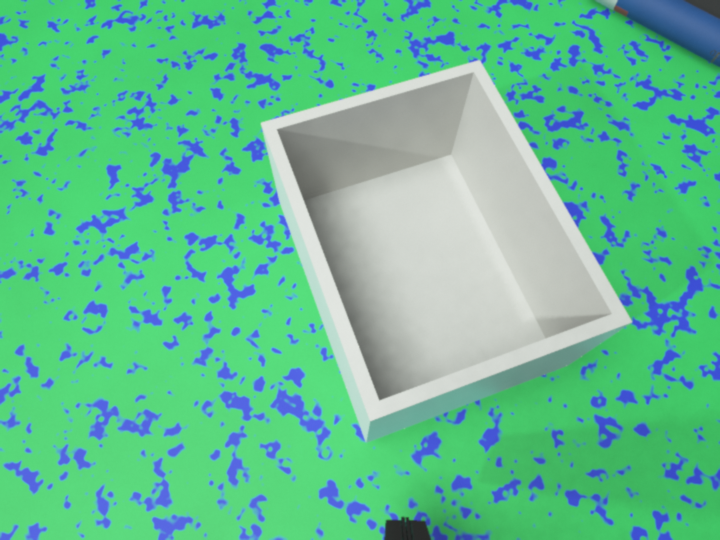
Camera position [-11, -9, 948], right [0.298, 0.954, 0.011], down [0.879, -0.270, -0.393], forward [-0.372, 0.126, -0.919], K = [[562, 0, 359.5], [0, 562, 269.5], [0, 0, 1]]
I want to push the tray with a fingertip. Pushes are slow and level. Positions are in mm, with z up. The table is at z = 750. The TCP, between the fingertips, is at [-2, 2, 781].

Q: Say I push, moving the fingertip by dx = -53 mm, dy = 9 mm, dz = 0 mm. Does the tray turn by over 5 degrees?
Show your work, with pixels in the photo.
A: The push goes from [404, 534] to [376, 340].
In the photo, it goes mostly up.
The center of mass is at [421, 257]. Projected to the push's height, it's at [424, 244].
The push's line passes left of the center of mass.
Pushing up, left of the center of mass, turns it clockwise.
Answer: Yes.

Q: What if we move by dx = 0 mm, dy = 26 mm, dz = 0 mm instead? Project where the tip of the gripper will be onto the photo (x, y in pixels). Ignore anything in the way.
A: [492, 503]
